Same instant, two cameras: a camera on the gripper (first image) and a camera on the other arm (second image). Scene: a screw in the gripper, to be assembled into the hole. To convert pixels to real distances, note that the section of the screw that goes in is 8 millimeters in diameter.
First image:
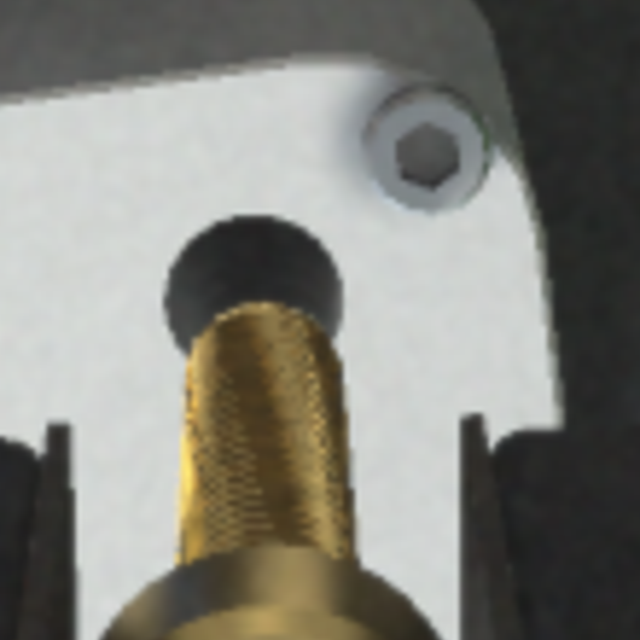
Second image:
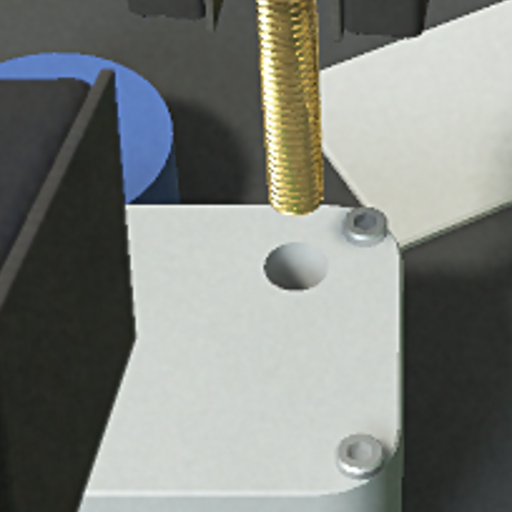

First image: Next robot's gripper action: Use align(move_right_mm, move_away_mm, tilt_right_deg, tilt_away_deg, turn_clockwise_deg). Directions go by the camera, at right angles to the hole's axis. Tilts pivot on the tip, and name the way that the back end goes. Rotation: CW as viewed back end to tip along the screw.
align(-0.4, 0.5, 0, 0, 0)
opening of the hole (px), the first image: [254, 301]
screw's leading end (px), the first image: [264, 377]
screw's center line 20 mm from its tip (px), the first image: [266, 514]
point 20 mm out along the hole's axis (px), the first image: [255, 422]
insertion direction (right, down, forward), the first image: [0.00, -0.37, 0.93]
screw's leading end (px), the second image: [296, 197]
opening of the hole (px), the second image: [296, 266]
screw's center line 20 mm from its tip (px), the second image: [291, 97]
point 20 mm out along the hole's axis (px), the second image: [291, 172]
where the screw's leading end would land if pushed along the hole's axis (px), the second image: [300, 264]
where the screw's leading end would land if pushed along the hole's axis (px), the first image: [262, 293]
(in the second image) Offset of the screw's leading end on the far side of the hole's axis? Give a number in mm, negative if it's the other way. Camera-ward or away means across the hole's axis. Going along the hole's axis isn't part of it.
0
